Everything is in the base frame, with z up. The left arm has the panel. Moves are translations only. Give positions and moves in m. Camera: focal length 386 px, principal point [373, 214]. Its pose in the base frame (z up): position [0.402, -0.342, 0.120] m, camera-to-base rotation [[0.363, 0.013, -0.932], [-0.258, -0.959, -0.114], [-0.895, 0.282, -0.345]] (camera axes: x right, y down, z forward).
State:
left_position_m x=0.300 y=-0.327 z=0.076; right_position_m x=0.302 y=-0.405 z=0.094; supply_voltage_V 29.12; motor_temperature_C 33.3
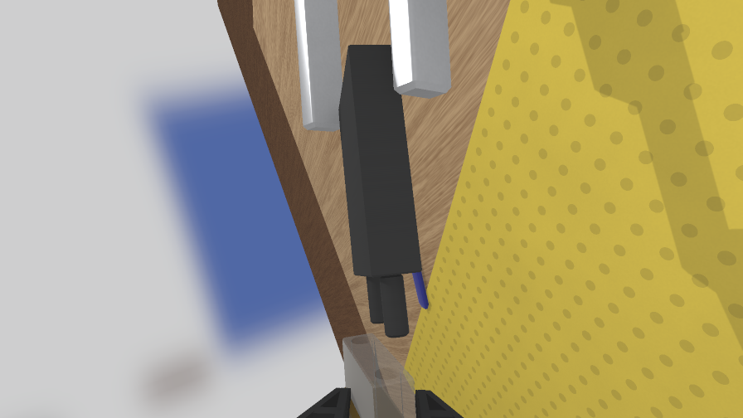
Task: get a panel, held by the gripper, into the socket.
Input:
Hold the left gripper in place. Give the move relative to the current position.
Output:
x=0.000 y=0.000 z=0.000
